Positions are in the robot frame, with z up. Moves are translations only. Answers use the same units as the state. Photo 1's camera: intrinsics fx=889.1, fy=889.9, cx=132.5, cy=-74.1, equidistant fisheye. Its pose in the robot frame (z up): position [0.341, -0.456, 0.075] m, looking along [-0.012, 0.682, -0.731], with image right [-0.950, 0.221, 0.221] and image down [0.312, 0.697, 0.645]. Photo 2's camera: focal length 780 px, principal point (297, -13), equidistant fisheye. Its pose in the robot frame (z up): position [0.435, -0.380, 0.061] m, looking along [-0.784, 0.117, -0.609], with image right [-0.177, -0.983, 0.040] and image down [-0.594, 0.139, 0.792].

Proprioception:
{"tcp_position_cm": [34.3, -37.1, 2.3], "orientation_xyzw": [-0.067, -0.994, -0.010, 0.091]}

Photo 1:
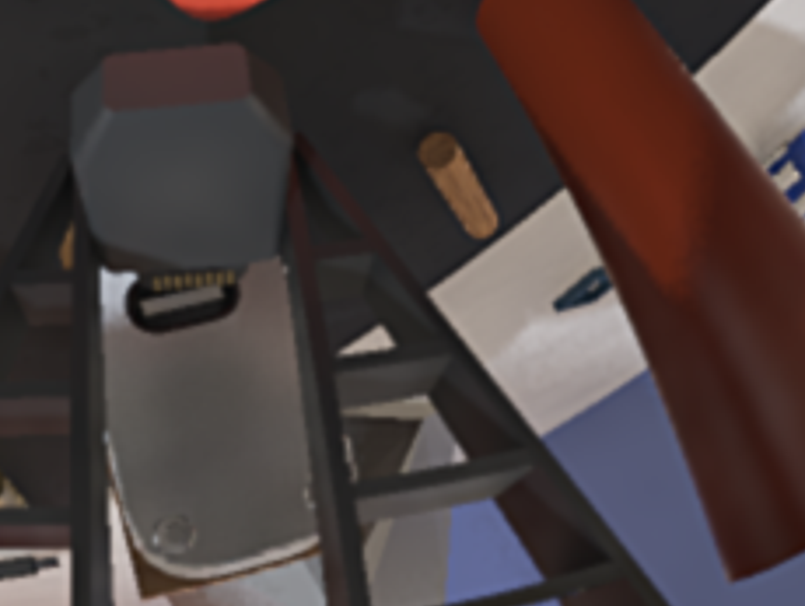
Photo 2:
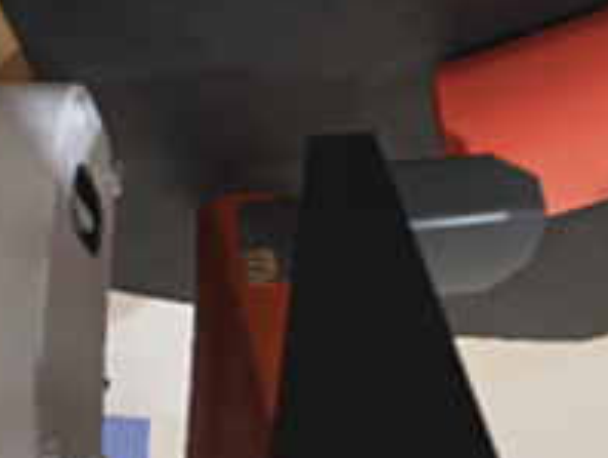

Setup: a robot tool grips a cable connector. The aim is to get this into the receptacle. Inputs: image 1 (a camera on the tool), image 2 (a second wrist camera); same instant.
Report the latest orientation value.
[-0.067, -0.994, -0.010, 0.091]
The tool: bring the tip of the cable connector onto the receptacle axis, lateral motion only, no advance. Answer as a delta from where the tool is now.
[0.0, 0.0, -0.4]
